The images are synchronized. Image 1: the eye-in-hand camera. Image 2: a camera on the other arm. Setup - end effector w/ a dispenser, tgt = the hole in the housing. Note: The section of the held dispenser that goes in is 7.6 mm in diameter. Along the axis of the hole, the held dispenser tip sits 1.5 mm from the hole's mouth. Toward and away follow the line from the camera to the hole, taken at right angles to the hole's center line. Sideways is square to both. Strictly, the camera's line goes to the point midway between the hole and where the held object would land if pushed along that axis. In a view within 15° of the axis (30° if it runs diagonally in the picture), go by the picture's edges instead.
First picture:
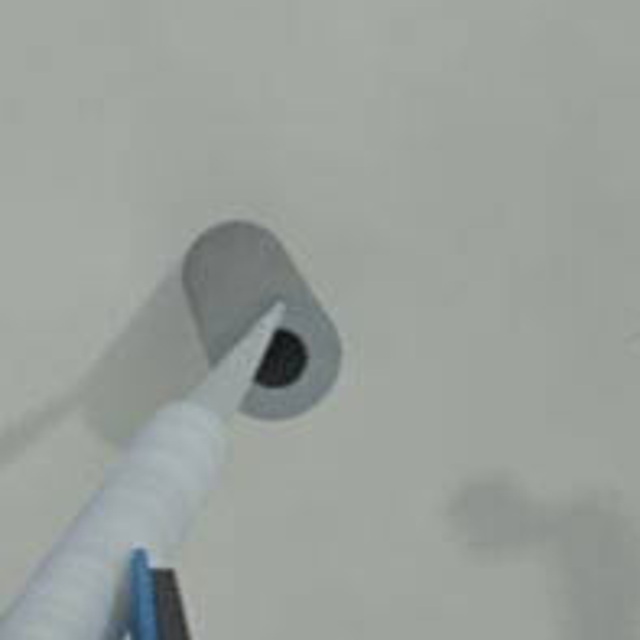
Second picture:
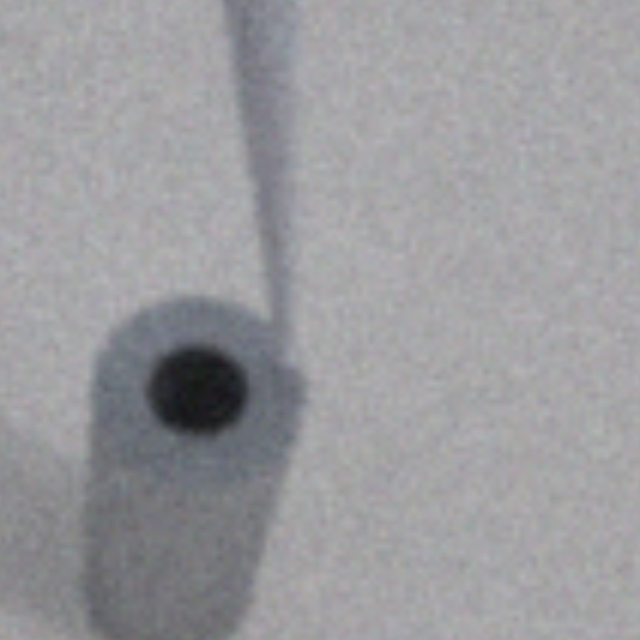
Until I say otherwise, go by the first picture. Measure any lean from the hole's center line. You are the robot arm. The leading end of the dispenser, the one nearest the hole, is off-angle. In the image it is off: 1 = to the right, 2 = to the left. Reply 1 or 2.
1
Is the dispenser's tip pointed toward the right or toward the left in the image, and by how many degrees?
Toward the right, 20°
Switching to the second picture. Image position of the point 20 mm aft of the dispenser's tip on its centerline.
[275, 202]
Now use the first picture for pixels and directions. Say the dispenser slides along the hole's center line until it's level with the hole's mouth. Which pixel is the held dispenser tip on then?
[278, 304]
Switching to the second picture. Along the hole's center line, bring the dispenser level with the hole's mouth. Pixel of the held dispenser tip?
[285, 373]
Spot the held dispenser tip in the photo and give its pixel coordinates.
[287, 366]
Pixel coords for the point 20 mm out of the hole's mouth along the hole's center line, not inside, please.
[214, 287]
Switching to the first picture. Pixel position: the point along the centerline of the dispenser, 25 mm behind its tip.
[240, 365]
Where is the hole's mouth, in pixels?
[276, 359]
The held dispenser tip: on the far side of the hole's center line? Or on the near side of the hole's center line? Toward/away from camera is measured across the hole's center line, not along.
near side
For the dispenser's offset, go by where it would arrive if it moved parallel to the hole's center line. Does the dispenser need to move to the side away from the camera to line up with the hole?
Yes
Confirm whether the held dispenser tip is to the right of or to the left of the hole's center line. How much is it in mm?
4.0 mm right
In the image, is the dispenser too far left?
No
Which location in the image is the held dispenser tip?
[279, 307]
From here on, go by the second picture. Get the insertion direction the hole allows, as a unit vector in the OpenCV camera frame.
[-0.02, 0.44, 0.90]
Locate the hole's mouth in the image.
[197, 390]
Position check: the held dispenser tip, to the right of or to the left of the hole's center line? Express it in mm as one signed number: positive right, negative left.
7.8
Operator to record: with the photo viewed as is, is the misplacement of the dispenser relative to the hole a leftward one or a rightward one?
Rightward
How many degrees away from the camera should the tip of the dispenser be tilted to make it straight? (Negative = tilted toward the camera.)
17°
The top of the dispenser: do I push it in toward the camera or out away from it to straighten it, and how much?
In toward the camera, 17 degrees
